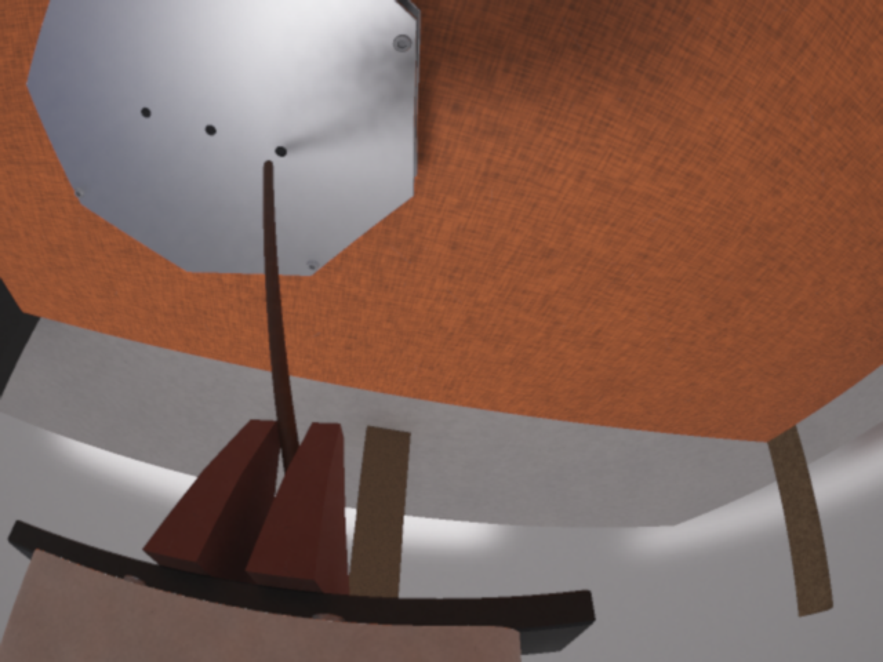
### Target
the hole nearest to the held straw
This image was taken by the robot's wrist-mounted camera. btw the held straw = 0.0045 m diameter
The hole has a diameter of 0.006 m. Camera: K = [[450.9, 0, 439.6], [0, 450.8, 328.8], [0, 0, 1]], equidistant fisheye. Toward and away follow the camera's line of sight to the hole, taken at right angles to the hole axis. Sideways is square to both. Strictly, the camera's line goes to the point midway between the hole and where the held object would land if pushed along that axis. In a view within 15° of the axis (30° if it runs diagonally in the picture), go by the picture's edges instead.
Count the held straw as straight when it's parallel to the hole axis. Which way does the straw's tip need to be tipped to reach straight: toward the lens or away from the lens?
Toward the lens, by 15°.
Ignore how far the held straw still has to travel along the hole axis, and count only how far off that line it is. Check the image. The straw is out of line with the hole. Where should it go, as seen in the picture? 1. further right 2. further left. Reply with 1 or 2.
1
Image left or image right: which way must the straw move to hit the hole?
Image right
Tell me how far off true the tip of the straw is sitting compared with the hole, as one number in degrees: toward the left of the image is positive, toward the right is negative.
14°
